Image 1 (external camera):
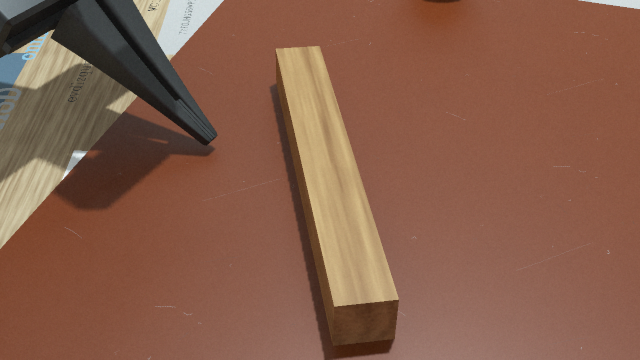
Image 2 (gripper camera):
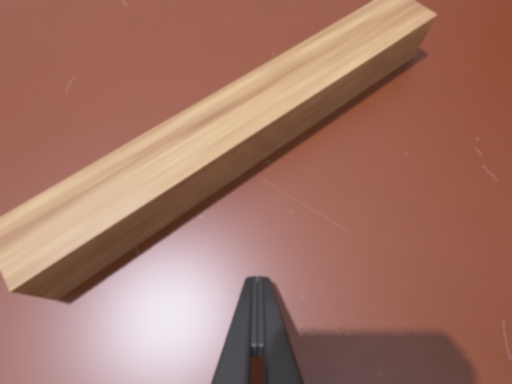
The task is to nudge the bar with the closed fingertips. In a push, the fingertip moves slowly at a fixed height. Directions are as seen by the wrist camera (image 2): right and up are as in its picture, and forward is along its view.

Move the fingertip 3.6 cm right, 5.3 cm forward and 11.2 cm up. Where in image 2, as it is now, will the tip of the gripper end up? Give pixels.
[314, 78]

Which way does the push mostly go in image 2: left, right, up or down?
up

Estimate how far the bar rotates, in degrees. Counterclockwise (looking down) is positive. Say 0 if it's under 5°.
10

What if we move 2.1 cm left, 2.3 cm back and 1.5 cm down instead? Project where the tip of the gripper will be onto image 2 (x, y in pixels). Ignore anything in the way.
[203, 337]

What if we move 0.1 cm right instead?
[259, 281]

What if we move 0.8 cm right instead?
[275, 281]

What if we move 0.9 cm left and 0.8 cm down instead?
[238, 298]

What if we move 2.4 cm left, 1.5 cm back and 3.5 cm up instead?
[198, 205]
